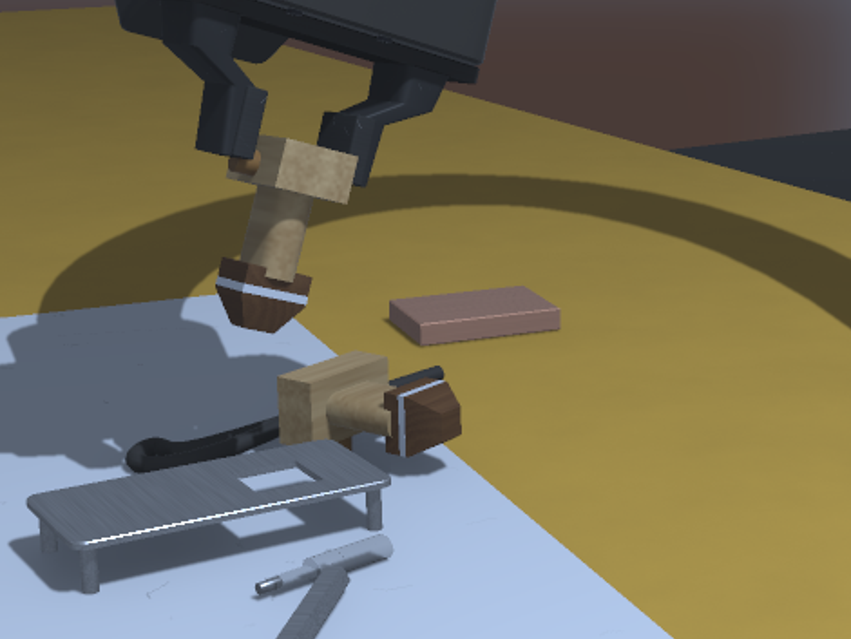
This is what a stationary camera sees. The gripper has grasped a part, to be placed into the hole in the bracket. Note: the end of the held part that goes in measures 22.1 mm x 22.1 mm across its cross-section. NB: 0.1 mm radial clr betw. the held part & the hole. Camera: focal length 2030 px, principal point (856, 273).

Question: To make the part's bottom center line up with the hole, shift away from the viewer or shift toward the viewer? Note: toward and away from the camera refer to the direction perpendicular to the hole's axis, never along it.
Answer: toward
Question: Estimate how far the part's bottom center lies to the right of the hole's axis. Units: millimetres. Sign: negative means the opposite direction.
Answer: -5.3
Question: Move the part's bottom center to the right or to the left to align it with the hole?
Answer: right
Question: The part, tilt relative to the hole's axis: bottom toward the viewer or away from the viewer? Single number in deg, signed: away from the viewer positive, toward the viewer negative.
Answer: -12
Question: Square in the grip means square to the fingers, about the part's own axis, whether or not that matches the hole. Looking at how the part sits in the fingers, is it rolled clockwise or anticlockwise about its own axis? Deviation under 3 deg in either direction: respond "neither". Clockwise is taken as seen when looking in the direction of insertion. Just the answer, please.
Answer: clockwise
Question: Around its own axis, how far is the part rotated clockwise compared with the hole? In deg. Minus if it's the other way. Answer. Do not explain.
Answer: 0
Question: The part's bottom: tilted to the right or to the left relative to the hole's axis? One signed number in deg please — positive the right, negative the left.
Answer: -16
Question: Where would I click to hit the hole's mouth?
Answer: (277, 476)
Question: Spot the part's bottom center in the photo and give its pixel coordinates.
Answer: (252, 329)
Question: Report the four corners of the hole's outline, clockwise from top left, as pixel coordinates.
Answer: (230, 473), (296, 460), (323, 479), (257, 493)
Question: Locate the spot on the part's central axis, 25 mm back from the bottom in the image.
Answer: (270, 254)
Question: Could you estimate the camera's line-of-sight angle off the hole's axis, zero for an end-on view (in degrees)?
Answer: 71
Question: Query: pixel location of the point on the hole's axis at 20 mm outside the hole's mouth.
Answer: (274, 418)
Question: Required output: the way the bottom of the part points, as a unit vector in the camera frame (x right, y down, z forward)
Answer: [-0.22, 0.97, -0.05]
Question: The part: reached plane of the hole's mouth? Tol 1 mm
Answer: no
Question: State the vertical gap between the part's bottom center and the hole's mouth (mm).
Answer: 46.5
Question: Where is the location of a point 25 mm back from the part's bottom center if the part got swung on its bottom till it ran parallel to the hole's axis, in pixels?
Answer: (248, 254)
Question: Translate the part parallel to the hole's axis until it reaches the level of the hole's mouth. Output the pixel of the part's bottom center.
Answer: (259, 464)
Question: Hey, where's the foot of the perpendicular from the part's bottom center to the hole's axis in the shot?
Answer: (270, 339)
